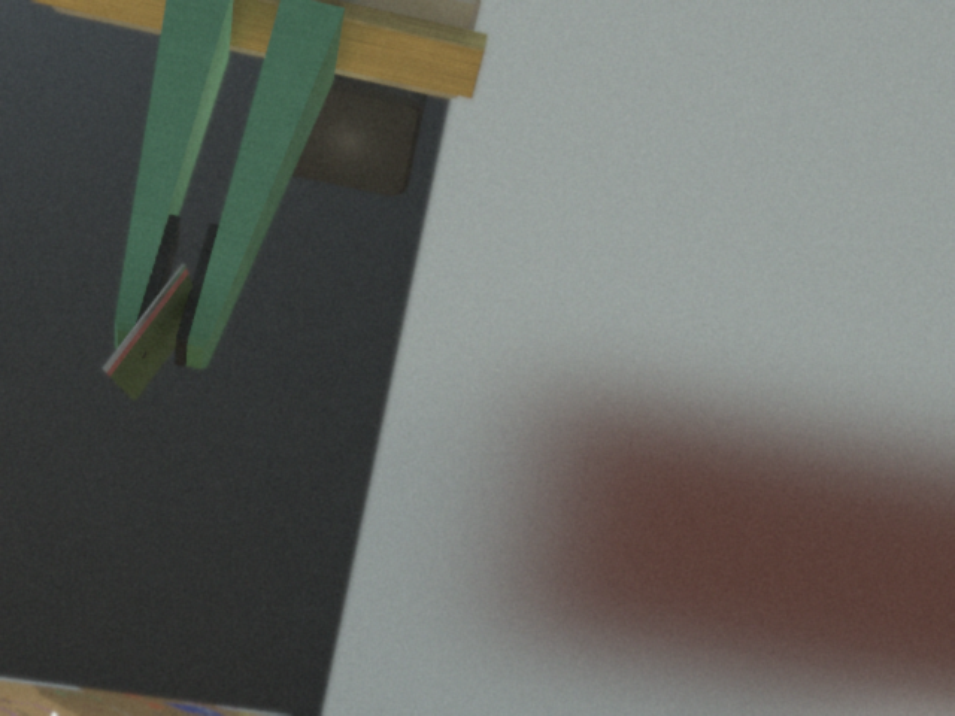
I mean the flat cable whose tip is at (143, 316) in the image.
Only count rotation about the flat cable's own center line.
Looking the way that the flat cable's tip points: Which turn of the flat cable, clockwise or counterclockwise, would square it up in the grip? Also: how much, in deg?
24° clockwise
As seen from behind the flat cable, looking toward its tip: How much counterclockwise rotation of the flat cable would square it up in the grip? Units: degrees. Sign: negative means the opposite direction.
-24
